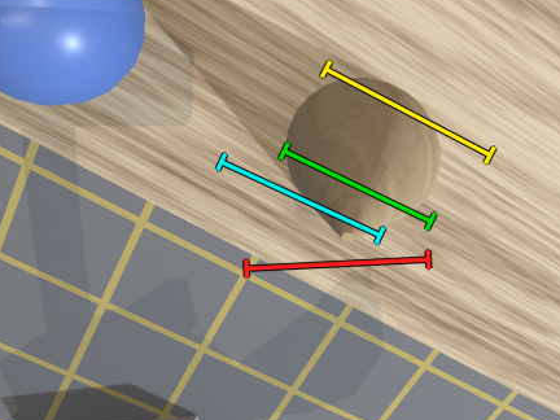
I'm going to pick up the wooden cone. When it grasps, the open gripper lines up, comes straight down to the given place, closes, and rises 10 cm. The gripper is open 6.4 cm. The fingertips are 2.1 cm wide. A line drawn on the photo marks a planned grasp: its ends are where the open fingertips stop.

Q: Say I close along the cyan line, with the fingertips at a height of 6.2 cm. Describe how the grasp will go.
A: It's held firmly, and lifts cleanly.
